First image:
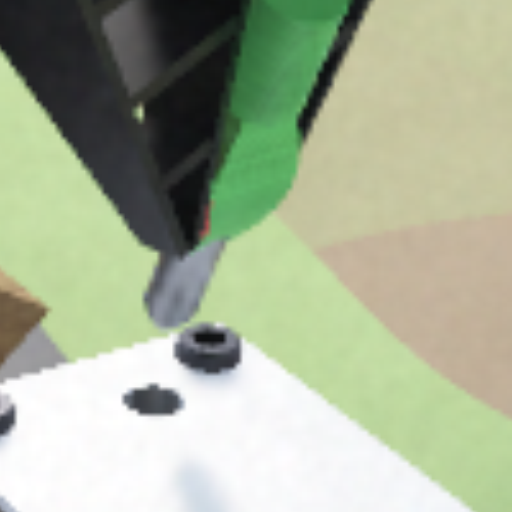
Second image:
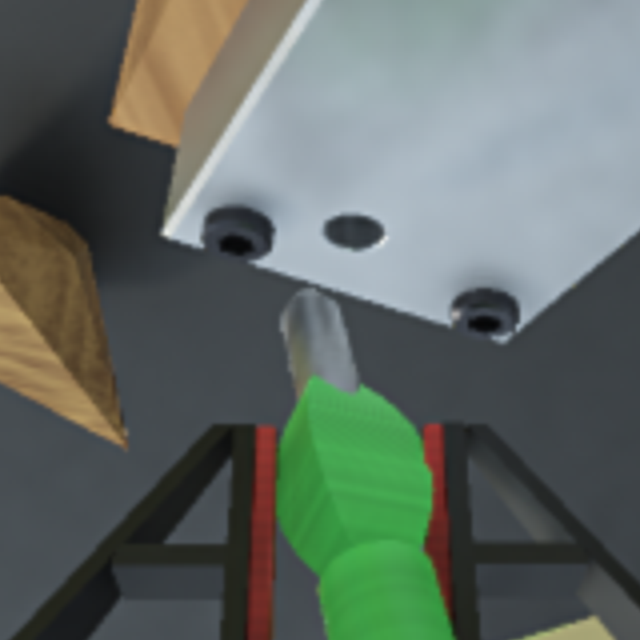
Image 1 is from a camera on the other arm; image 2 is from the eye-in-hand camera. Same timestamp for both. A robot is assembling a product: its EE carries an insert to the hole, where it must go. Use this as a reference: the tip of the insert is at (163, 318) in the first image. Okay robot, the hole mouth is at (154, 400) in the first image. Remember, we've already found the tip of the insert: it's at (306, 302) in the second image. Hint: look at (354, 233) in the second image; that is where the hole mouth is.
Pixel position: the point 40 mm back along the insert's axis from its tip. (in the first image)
(286, 25)

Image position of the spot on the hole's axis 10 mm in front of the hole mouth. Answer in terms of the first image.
(160, 305)

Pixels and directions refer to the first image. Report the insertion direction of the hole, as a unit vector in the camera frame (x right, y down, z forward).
[-0.05, 0.81, 0.58]

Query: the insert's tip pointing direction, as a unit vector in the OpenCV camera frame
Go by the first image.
[-0.24, 0.49, 0.84]

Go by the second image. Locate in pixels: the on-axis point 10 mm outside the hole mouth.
(345, 330)

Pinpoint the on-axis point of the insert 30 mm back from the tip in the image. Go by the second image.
(370, 558)

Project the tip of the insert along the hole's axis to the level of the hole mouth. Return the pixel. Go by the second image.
(313, 240)

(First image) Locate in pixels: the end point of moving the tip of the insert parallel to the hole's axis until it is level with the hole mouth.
(159, 379)

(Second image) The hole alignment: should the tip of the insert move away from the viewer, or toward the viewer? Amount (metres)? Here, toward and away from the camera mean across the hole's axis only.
toward, 0.0018 m

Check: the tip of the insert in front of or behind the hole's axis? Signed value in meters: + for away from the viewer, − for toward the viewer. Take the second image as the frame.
0.0018

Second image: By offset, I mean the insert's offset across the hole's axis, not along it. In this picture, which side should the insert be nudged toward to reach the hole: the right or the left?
It should be nudged toward the right.

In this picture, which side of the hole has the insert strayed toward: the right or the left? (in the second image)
It has strayed toward the left.

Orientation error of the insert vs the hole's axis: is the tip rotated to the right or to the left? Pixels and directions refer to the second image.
left

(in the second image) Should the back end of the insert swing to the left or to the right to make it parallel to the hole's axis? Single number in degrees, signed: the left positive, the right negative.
12

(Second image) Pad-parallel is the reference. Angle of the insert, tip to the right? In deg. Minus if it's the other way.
-10

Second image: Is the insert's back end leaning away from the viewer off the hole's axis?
no

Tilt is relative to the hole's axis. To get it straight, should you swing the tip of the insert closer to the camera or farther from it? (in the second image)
closer

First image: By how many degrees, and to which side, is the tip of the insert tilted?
12° to the left

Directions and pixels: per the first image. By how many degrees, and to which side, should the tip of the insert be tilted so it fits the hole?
12° to the right

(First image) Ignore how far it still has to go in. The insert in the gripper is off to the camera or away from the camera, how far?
Away from the camera, 3.9 mm.

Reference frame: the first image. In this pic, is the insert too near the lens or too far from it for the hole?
Too far
